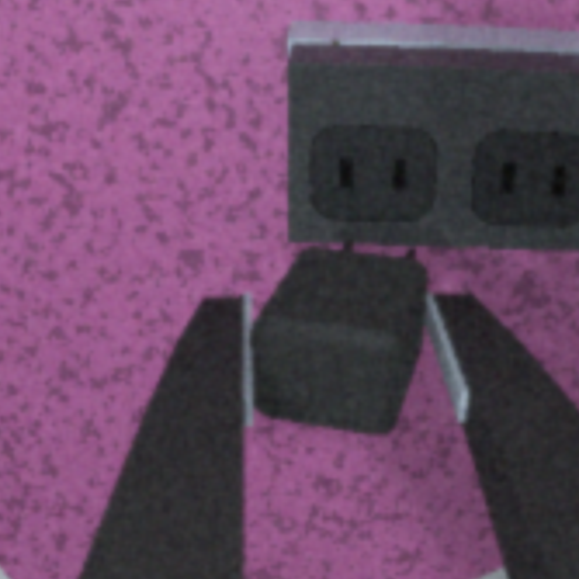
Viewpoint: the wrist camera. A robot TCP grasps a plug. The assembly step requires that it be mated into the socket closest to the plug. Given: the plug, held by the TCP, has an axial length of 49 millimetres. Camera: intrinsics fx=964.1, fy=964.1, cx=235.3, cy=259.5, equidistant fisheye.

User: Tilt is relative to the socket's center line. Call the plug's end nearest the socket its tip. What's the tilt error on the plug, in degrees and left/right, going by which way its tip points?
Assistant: 12° right

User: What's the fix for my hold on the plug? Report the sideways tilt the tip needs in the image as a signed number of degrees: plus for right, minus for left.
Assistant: -12°

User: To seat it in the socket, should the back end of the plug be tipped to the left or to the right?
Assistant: right

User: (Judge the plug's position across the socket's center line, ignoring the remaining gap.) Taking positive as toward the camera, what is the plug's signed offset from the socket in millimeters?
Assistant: -3.6 mm

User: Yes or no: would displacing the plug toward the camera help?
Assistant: Yes

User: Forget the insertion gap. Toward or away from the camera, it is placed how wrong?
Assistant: Too far away from the camera
